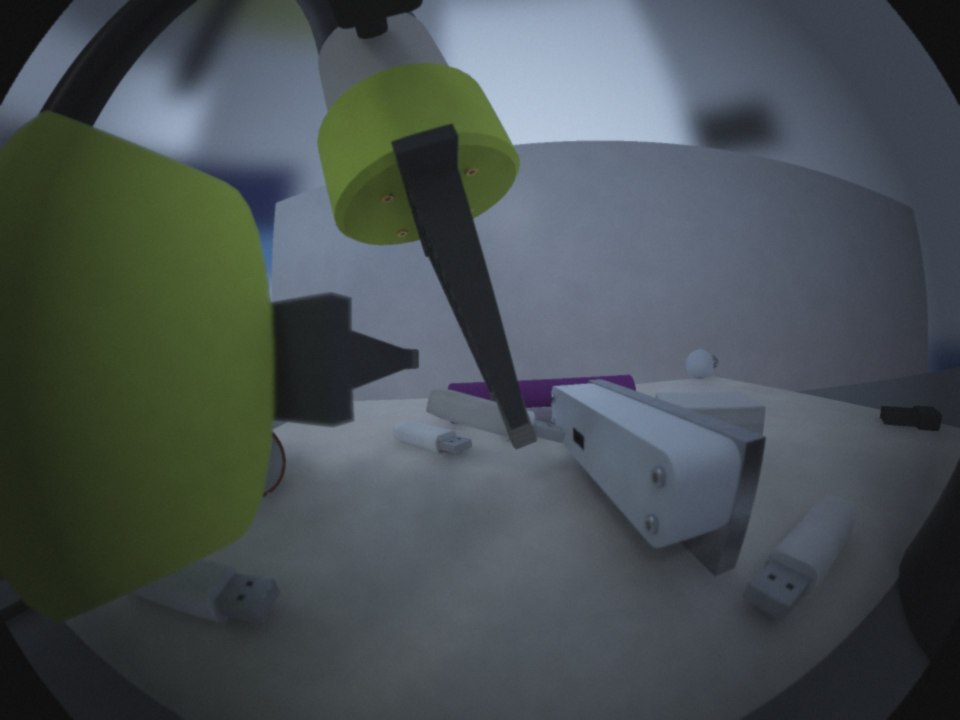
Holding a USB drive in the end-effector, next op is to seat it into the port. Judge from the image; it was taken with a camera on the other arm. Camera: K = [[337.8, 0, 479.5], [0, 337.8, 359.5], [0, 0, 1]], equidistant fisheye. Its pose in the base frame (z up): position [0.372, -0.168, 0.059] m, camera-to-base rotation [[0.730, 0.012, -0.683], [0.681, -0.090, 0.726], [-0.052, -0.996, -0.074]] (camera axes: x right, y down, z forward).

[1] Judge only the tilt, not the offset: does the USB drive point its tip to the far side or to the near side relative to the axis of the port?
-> Near side
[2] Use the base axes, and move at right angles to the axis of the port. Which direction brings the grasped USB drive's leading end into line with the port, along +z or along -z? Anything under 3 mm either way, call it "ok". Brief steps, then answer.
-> Move toward the bottom of the picture ≈ 2.2 mm, along [0.22, -0.22, -0.95]
Move to the far side ≈ -7.8 mm, along [-0.67, 0.67, -0.32]
z: 2.2 × -0.95 + -7.8 × -0.32 = 0.4 mm
So: ok
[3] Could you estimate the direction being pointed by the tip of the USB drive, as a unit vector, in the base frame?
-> [0.78, 0.56, -0.29]
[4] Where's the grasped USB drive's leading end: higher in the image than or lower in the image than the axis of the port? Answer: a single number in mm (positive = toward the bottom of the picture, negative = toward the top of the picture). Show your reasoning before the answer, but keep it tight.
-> Tip at (561, 434), port at (578, 438)
Gap along the axis ≈ 4.1 mm
Pushed straight in, it lands at (571, 433)
Its miss has a component of 5.9 px toward the top of the picture
Scale that way ≈ 2.7 px/mm
Offset = 5.9 / 2.7 = 2.2 mm
So: -2.2
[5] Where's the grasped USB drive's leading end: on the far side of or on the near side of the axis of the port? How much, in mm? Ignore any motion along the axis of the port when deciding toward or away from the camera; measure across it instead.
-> 7.8 mm to the far side
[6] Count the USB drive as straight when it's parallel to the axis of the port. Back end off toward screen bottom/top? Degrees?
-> Toward screen top, 19°
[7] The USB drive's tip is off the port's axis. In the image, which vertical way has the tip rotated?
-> Down
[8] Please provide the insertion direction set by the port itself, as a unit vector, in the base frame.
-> [0.71, 0.71, 0.00]
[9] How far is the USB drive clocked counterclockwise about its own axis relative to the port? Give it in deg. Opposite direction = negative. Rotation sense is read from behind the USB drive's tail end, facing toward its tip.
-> 5
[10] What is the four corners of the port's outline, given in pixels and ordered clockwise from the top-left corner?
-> (573, 427), (584, 437), (584, 450), (573, 440)
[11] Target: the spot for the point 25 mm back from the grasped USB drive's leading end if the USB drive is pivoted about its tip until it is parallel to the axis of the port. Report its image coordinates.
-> (495, 440)
